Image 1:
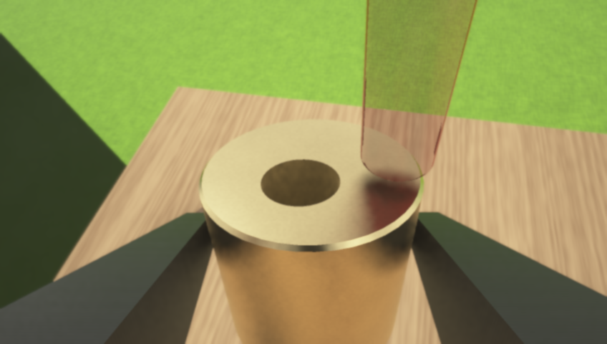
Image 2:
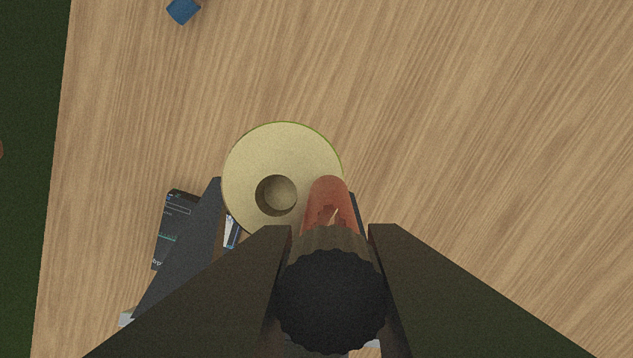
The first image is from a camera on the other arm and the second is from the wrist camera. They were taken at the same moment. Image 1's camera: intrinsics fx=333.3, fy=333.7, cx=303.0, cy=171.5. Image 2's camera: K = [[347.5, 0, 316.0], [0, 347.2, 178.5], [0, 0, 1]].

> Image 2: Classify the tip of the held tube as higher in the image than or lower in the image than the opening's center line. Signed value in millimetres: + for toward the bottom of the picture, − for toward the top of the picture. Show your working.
Tip at (328, 193), opening at (276, 195)
Gap along the axis ≈ 3.7 mm
Pushed straight in, it lands at (328, 193)
Its miss has a component of 2.2 px toward the top of the picture
Scale that way ≈ 2.23 px/mm
Offset = 2.2 / 2.23 = 1.0 mm
=> -1.0
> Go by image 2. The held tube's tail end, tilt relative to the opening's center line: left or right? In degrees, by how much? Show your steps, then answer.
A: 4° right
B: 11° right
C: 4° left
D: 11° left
Tip at (328, 193)
50 mm back along its center line: (329, 230)
If it were straight, that would be at (343, 197)
The difference has a component of 13.2 px left
At about 3.36 px/mm, that's 13.2 / 3.36 = 3.9 mm
Its tail end leans asin(3.9 / 50) = 4° that way, so its tip points right
=> C
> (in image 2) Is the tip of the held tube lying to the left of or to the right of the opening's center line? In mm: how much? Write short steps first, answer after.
Tip at (328, 193), opening at (276, 195)
Gap along the axis ≈ 3.7 mm
Pushed straight in, it lands at (328, 193)
Its miss has a component of 51.9 px right
Scale that way ≈ 2.23 px/mm
Offset = 51.9 / 2.23 = 23.3 mm
=> Right, 23.3 mm
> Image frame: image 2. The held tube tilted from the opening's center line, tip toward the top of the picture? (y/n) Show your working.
Tip at (328, 193)
50 mm back along its center line: (329, 230)
If it were straight, that would be at (343, 197)
The difference has a component of 32.9 px toward the bottom of the picture
At about 3.37 px/mm, that's 32.9 / 3.37 = 9.8 mm
Its tail end leans asin(9.8 / 50) = 11° that way, so its tip points toward the top of the picture
=> Yes
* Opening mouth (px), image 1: (300, 180)
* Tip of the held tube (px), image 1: (396, 157)
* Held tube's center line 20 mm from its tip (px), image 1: (407, 84)
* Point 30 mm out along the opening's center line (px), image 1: (294, 51)
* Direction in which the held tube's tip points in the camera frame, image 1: [0.09, 0.69, 0.72]
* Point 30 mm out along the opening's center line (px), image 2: (270, 198)
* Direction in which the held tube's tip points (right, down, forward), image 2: [0.03, -0.18, 0.98]
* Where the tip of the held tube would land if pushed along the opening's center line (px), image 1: (394, 170)
